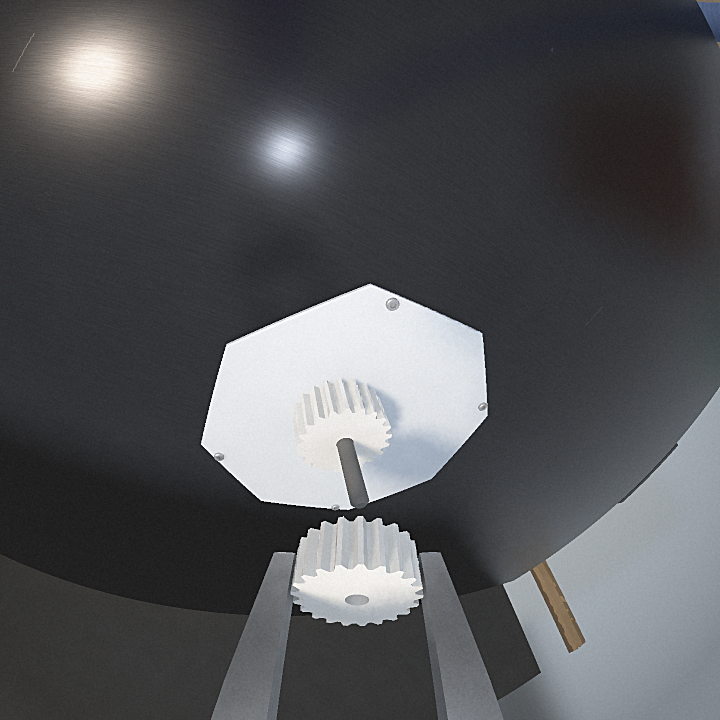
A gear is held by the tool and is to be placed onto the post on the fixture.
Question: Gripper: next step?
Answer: Swing the gear's tail end 10 degrees right and 18 degrees farther from the camera, pivoting on its leading end. Move the gear 6.1 mm right and 5.5 mm closer to the camera. Then slide it straight on.
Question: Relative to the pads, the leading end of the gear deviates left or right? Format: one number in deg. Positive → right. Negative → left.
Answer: 0
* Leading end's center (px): (357, 554)
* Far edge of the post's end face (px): (361, 508)
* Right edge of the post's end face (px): (366, 504)
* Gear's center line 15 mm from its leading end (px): (357, 586)
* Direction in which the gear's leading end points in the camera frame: [0.00, -0.34, 0.94]
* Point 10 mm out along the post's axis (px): (366, 527)
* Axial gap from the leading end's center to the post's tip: 18.6 mm
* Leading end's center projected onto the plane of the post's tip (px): (347, 515)
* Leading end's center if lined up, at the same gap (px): (371, 546)
